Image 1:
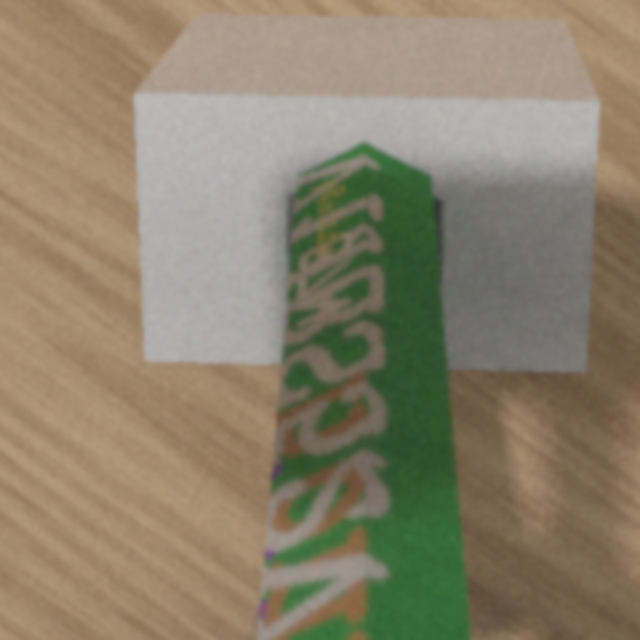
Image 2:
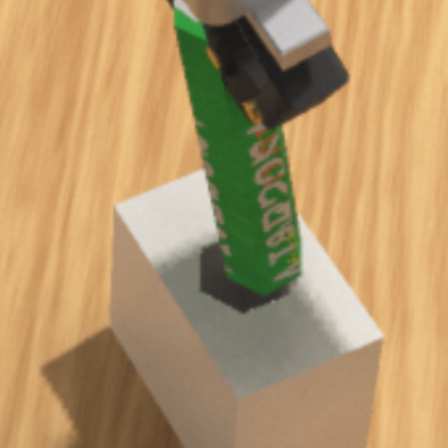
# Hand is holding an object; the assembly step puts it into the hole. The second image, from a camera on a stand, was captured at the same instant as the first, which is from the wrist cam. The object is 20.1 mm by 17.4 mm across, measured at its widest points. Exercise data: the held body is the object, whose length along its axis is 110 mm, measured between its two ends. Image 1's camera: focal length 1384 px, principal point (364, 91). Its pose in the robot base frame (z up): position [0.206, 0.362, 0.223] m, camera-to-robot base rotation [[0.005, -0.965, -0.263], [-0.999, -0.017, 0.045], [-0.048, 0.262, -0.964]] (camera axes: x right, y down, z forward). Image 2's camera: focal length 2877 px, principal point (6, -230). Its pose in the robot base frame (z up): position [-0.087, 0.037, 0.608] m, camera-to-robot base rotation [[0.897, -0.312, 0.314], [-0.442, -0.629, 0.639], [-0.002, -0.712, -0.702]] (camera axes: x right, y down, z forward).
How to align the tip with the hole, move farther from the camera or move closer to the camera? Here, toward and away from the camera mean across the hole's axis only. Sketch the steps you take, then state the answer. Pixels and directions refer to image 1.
Image 1: tip at (364, 208), hole at (364, 240)
Image 2: tip at (264, 257), hole at (243, 270)
Let g be the gap along the axis, d the offset away from image 1's camera, and s the offset to the right in image 1
s ≈ -0.7 mm
In image 1 it looks -4.1 mm out along the axis: 0.37 g + 0.93 d = -4.1
In image 2 it looks 3.7 mm out along the axis: 0.58 g - 0.37 d - 0.72 s = 3.7
Solving: g = 2.2 mm, d = -5.3 mm
Answer: farther
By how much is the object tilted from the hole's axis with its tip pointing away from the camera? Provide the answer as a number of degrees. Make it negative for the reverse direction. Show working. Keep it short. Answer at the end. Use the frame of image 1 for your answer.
If it were straight, the object would be seen about 20° from end-on
It's seen about 31° from end-on
Its back end leans 31 - 20 = 11° farther from the camera, so its tip points closer to the camera
Answer: -11
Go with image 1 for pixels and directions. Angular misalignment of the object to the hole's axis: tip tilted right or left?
left
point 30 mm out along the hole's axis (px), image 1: (352, 338)
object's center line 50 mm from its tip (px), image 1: (364, 473)
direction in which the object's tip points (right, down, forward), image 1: [0.00, -0.45, 0.89]
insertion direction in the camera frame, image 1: [0.05, -0.26, 0.96]
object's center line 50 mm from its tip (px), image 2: (244, 150)
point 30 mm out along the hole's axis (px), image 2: (251, 193)
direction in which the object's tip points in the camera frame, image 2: [0.16, 0.60, 0.78]
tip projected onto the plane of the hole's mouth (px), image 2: (263, 262)
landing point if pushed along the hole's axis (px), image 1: (365, 203)
